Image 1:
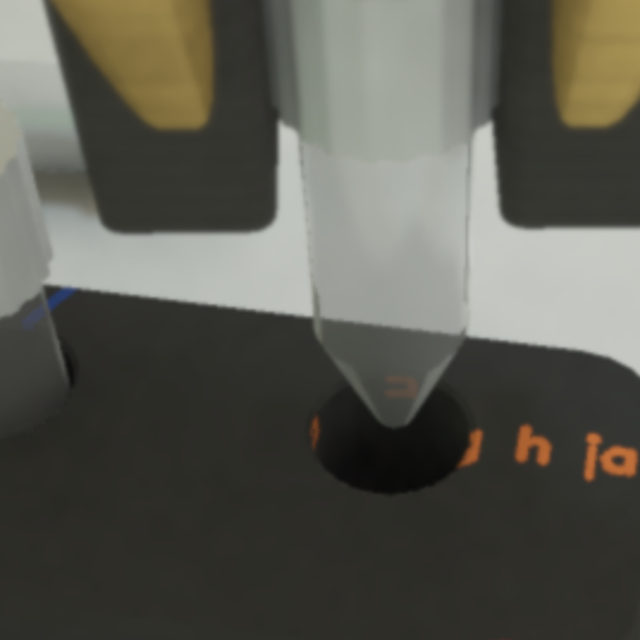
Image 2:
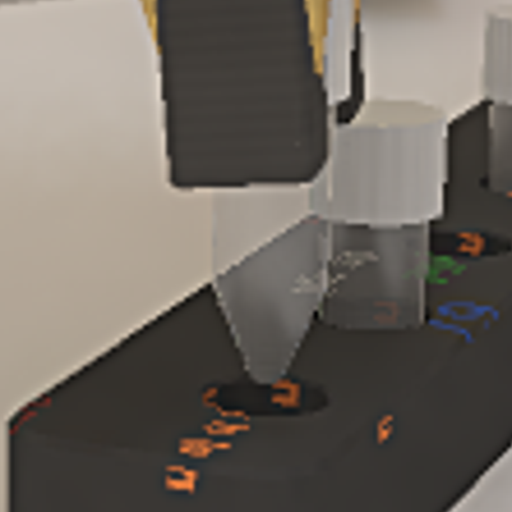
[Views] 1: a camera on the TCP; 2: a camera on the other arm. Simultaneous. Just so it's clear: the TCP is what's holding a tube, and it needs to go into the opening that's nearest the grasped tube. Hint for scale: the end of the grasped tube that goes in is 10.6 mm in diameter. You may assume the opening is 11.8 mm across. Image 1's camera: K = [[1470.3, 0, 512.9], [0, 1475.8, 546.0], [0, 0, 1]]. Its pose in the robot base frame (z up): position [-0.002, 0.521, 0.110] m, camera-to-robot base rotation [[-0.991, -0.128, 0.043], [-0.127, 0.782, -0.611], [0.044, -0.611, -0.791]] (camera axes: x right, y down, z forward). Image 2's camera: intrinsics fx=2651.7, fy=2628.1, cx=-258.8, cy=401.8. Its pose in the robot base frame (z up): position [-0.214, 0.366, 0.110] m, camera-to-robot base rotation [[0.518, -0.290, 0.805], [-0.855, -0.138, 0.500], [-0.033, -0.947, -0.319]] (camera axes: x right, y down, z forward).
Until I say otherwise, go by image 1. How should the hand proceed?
It's lined up and straight, so guide it straight in.
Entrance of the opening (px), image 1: [390, 429]
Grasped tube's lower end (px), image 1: [394, 413]
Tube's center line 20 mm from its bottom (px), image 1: [388, 194]
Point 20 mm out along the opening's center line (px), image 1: [384, 215]
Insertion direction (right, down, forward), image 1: [-0.04, 0.61, 0.79]
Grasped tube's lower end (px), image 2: [266, 379]
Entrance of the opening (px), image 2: [266, 395]
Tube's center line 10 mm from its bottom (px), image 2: [269, 278]
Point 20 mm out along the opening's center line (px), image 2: [272, 190]
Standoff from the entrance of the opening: 1.7 mm
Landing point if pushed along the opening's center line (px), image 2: [266, 396]
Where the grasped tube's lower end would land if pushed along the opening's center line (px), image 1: [394, 429]
